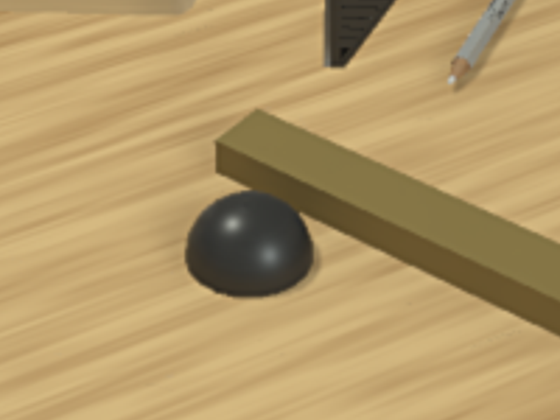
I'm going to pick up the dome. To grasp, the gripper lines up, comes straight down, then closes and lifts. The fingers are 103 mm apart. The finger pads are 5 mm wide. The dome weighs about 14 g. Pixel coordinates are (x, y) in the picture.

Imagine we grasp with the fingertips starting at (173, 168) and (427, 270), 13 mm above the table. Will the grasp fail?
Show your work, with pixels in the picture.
Way in: clear.
The fingers overlap it by 7 mm from their tips.
They meet a corner or a slope.
That's too steep for friction to hold.
Answer: Yes
